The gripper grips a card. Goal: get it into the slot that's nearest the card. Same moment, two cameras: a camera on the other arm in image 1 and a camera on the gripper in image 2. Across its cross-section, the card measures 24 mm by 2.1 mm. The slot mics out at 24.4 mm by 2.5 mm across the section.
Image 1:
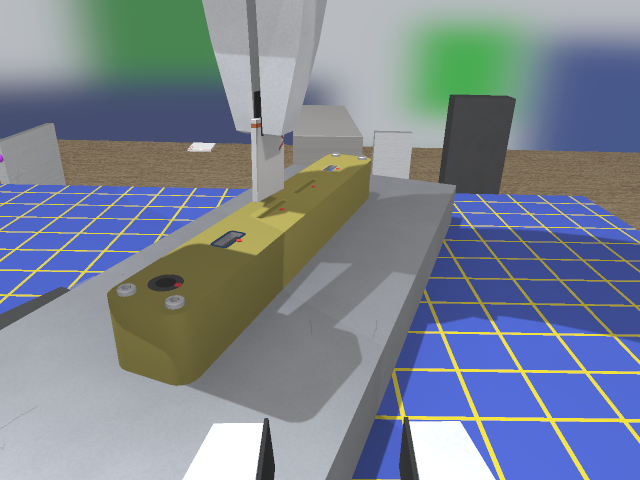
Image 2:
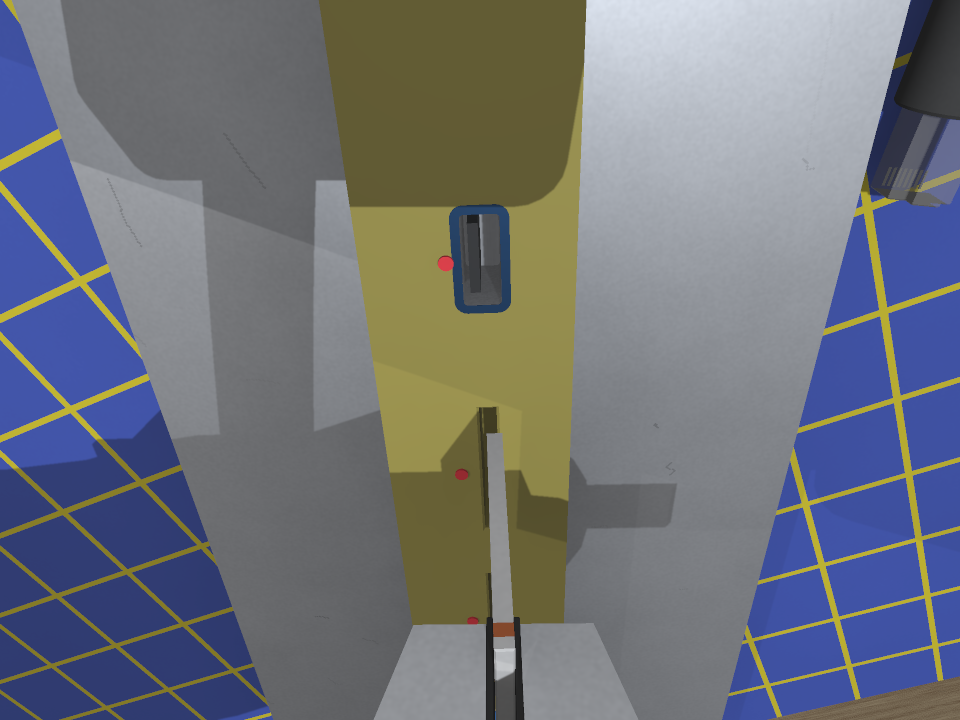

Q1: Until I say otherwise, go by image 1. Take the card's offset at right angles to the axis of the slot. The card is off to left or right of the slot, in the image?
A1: Left
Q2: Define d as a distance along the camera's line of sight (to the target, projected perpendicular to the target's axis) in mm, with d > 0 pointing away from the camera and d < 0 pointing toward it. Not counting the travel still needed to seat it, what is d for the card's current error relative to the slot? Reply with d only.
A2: -0.8
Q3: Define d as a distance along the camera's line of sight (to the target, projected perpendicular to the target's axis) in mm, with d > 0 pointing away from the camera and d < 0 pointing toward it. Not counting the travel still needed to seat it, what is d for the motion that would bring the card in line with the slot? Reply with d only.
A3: 0.8
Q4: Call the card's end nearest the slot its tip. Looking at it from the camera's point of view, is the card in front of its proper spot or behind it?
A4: front
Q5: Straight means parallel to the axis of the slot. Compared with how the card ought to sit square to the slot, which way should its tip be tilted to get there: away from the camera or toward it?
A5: Away from the camera
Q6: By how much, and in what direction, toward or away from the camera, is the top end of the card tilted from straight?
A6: 3° away from the camera
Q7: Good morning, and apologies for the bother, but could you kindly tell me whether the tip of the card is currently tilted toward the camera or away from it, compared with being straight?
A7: Toward
